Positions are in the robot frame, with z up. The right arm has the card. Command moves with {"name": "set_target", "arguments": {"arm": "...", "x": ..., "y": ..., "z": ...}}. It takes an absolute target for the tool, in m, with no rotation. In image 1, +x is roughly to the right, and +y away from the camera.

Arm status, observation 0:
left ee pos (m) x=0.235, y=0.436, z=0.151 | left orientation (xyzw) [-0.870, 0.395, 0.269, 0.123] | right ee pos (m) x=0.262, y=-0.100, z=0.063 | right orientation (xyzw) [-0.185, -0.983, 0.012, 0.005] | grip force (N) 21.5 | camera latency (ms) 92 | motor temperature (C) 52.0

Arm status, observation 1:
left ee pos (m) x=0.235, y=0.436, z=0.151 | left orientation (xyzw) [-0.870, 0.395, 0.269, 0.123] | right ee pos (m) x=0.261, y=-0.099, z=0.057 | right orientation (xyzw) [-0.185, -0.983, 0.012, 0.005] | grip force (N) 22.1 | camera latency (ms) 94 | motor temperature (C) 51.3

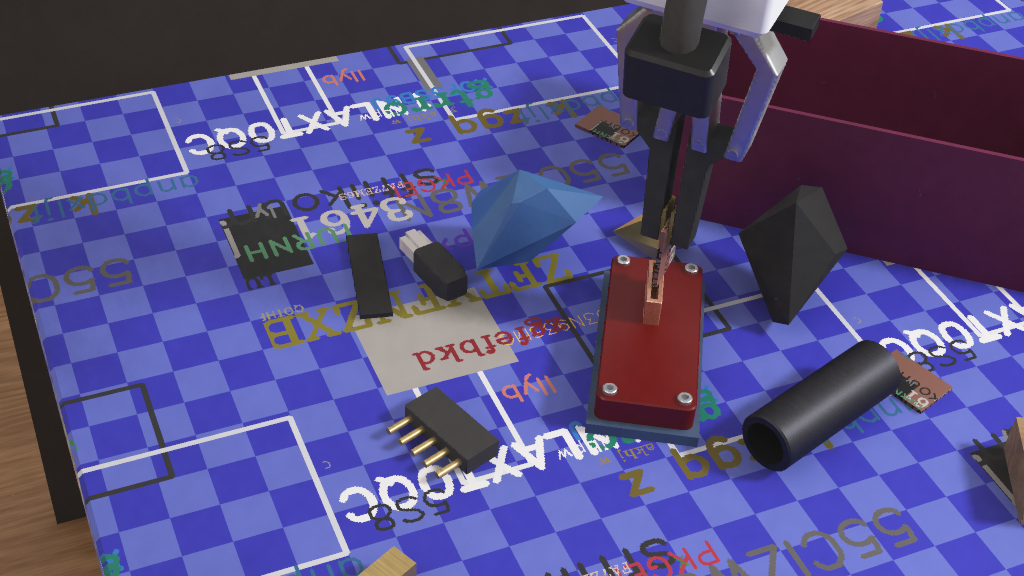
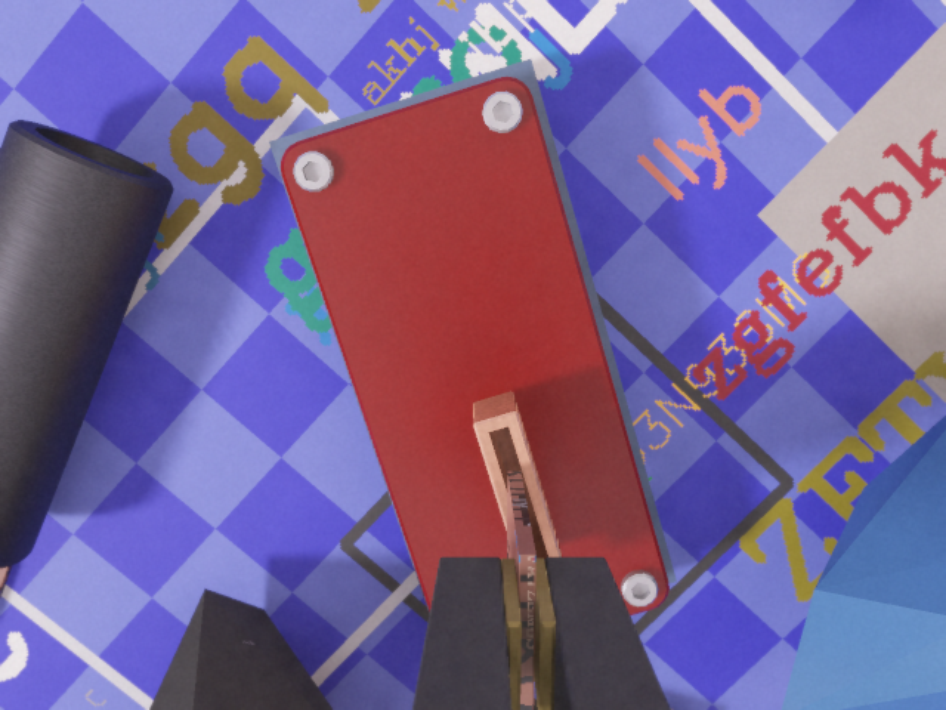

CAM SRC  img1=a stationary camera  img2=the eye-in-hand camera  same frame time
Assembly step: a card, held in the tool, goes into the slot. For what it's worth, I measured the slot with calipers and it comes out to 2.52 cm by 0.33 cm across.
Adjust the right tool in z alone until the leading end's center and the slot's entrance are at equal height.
{"name": "set_target", "arguments": {"arm": "right", "x": 0.261, "y": -0.099, "z": 0.056}}
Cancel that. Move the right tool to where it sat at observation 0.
{"name": "set_target", "arguments": {"arm": "right", "x": 0.262, "y": -0.100, "z": 0.063}}
